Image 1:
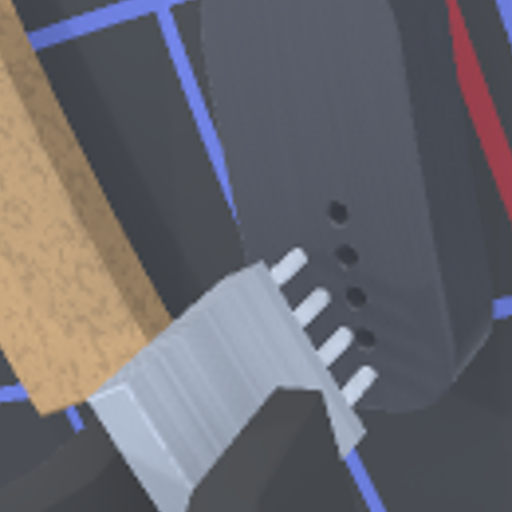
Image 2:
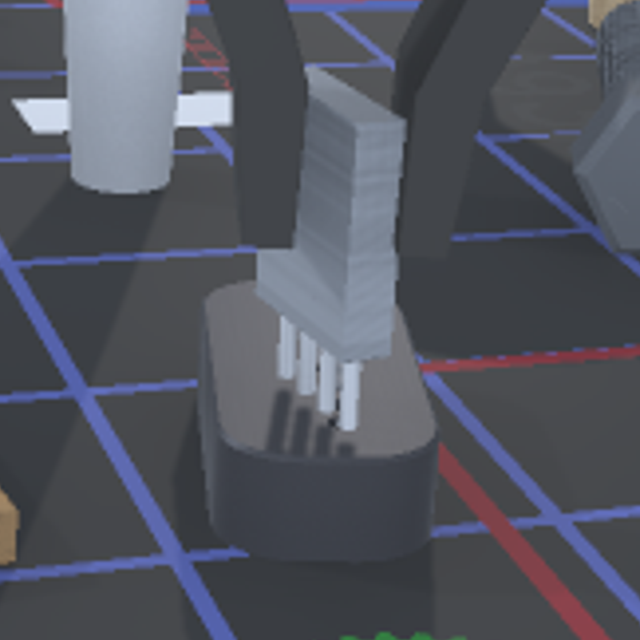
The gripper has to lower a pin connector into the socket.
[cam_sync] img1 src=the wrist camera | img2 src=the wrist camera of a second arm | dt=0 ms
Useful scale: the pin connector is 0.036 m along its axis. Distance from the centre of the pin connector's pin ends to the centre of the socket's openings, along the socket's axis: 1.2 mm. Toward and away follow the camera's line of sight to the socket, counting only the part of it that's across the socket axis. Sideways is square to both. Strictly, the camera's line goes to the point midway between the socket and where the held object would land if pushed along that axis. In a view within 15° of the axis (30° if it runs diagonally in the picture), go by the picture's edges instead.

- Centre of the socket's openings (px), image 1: (350, 278)
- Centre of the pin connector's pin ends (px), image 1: (333, 316)
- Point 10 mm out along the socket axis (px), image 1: (309, 318)
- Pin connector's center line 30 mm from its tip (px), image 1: (199, 454)
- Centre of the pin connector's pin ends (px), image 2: (316, 400)
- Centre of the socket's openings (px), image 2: (335, 395)
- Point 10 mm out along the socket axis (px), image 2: (340, 315)
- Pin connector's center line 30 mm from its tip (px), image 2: (332, 149)
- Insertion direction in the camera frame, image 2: [-0.07, 0.92, 0.39]
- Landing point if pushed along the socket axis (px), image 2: (315, 410)
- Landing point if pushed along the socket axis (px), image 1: (338, 311)
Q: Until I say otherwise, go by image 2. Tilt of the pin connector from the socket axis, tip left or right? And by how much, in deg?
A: 0°
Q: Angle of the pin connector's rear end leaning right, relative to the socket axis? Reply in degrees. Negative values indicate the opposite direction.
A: 0
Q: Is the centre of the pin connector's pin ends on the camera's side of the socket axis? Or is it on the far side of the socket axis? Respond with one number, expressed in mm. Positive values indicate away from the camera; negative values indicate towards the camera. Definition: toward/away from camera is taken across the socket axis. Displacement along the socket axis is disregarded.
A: -5
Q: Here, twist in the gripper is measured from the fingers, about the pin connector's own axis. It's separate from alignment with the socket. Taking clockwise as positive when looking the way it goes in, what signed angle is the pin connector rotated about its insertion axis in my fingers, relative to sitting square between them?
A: -22°
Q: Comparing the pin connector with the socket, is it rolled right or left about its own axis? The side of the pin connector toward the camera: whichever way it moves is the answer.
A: Right
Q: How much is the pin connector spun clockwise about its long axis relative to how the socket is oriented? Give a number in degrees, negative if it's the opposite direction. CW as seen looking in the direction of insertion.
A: -22
